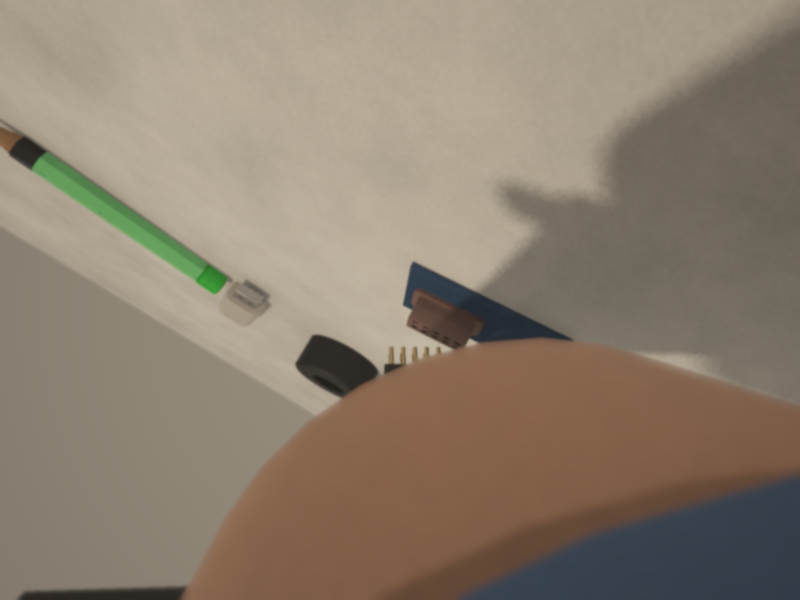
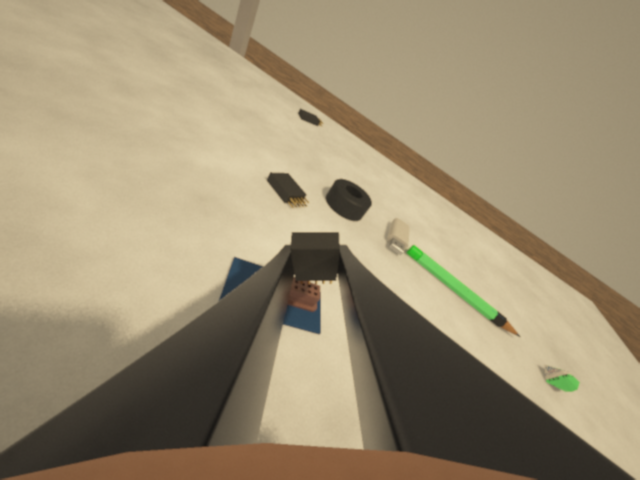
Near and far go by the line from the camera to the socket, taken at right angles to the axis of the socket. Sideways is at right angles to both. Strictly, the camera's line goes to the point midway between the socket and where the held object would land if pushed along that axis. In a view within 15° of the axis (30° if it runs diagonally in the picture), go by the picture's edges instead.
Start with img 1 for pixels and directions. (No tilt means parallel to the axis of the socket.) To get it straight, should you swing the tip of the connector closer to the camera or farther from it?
closer
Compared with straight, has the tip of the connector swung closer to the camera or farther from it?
farther
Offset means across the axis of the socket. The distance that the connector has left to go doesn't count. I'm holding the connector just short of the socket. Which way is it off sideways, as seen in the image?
Left.
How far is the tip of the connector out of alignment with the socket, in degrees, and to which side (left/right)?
25.9 degrees, left
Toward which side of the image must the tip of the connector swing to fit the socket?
Right
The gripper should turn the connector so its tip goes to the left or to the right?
So the tip goes to the right.
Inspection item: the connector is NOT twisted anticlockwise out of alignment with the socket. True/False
False
